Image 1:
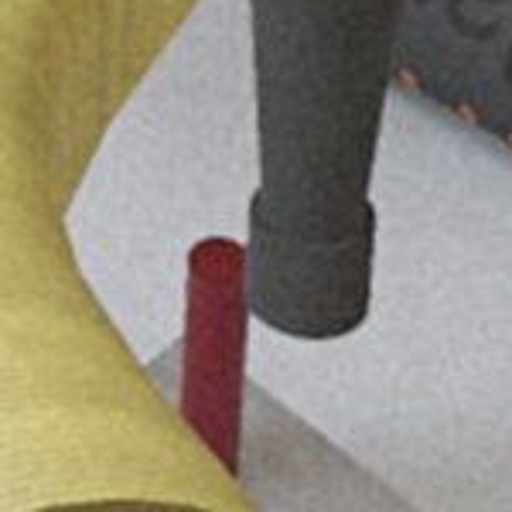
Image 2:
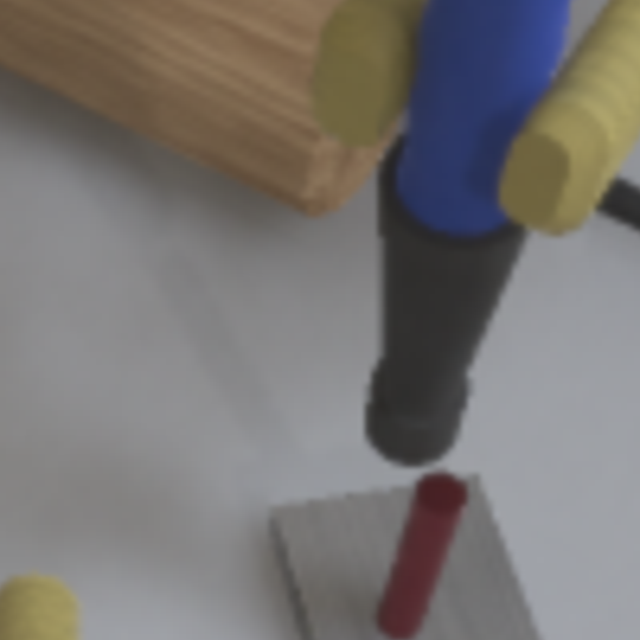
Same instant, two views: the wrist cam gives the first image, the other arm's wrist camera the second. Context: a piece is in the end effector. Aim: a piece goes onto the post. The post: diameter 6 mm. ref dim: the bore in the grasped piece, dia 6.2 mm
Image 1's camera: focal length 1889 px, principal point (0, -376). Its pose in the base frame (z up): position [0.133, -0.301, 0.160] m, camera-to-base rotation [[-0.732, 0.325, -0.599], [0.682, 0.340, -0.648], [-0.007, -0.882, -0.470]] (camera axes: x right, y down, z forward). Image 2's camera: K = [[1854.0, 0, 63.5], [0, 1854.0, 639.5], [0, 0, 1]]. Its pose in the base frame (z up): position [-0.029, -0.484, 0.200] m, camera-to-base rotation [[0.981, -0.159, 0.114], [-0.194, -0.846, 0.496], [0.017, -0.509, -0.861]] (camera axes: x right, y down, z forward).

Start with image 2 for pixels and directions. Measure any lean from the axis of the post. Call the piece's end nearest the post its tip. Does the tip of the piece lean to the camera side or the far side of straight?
It leans to the far side, by 9°.

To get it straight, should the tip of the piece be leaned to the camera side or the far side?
Lean it 9° to the camera side.

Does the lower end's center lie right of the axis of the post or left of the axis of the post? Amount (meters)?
0.005 m left

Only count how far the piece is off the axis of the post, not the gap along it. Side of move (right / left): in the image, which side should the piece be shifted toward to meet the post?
Right

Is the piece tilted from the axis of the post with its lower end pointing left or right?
right

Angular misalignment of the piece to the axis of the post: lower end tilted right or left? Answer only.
right

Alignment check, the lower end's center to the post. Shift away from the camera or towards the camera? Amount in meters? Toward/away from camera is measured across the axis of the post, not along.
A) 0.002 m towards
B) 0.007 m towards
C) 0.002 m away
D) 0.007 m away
B
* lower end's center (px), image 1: (306, 300)
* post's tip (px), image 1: (220, 261)
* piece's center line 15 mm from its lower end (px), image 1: (316, 150)
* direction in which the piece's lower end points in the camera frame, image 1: [0.00, 0.94, 0.33]
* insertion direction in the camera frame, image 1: [0.01, 0.88, 0.47]
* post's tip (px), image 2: (441, 492)
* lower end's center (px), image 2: (411, 426)
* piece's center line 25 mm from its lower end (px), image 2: (437, 301)
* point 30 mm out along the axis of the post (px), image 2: (501, 313)
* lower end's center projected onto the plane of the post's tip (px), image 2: (409, 432)
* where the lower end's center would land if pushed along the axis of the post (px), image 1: (306, 310)
